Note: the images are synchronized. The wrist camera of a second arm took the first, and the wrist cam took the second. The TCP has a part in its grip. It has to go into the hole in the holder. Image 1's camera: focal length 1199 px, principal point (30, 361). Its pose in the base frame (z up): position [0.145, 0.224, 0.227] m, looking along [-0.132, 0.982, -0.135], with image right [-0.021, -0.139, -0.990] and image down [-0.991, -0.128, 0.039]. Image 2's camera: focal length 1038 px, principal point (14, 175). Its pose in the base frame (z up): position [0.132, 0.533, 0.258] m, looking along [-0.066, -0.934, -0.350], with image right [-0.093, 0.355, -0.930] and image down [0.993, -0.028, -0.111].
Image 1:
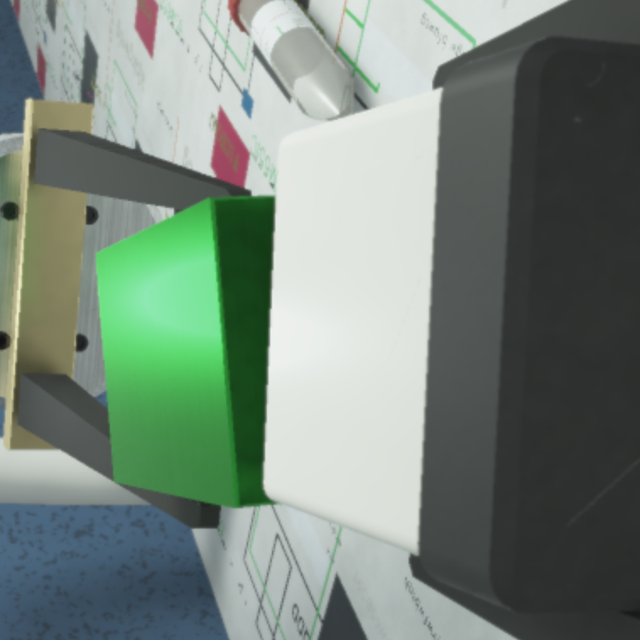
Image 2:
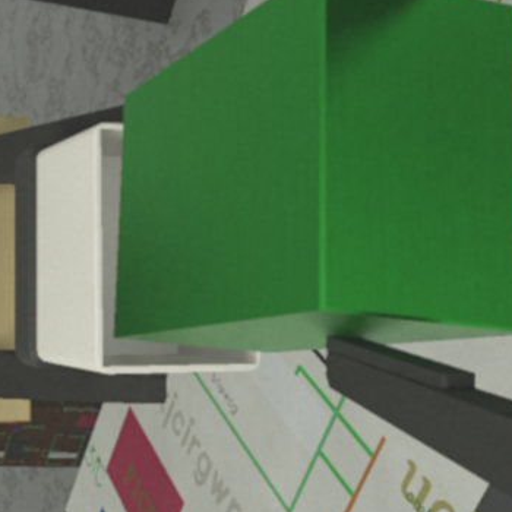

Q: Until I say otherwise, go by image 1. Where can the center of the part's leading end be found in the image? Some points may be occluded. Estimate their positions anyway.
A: (324, 345)
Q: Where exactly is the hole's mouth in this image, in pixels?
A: (390, 322)
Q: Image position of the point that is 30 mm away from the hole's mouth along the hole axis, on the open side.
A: (284, 318)
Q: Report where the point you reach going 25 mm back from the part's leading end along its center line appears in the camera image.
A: (253, 353)
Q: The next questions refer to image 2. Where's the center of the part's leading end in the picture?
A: (195, 224)
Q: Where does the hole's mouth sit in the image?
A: (179, 247)
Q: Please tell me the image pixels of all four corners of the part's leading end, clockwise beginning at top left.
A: (125, 99), (269, 123), (266, 350), (114, 335)
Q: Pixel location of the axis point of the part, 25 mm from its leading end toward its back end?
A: (272, 198)
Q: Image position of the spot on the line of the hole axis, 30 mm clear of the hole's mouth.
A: (260, 238)
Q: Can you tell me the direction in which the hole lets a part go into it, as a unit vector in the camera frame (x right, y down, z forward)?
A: [-0.27, 0.11, 0.96]
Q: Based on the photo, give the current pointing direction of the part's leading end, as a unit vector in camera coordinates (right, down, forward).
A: [-0.30, 0.20, 0.93]
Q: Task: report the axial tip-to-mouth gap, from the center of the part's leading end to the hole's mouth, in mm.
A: 12.3
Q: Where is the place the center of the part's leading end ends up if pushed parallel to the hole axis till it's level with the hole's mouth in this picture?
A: (166, 228)
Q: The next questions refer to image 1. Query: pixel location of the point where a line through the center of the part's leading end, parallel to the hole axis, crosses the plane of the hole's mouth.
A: (371, 348)
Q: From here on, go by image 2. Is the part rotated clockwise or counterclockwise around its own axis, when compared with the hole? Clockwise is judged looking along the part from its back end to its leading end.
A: Clockwise
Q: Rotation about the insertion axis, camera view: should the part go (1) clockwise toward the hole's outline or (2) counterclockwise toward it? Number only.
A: 2
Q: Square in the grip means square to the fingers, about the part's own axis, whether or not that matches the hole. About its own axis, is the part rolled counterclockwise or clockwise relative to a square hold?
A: Clockwise
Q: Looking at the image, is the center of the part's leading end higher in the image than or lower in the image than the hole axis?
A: Higher
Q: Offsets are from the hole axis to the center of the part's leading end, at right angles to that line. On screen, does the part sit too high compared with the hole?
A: Yes
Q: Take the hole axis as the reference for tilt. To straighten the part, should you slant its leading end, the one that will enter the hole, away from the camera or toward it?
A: away
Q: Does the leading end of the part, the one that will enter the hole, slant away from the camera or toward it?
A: toward
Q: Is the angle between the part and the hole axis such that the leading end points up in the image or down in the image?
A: Down
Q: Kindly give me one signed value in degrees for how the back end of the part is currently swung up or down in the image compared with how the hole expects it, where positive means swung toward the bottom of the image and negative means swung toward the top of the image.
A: -5°
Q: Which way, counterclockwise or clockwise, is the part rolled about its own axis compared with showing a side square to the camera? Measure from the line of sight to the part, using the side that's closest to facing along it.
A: Clockwise
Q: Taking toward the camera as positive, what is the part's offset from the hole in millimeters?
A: 2.0 mm
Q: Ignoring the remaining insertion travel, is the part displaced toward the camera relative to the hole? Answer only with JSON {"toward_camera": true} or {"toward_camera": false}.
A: {"toward_camera": true}
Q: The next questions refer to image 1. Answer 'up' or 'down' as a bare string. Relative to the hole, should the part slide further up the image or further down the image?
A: up
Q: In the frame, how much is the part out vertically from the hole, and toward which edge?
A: 3.4 mm, toward the bottom edge
